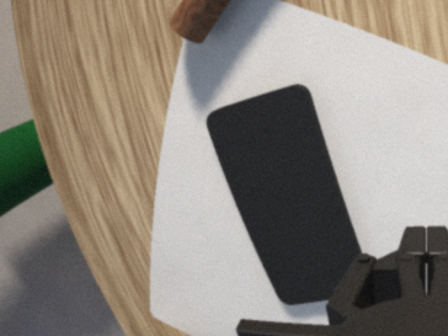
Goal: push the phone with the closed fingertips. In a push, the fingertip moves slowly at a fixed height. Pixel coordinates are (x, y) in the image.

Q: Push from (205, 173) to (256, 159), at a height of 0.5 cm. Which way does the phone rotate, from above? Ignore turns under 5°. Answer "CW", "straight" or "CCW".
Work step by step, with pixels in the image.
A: In the image, it goes mostly right.
The center of mass is at (290, 206).
The push's line passes above the center of mass.
Pushing right, above the center of mass, turns it clockwise.
Answer: CW
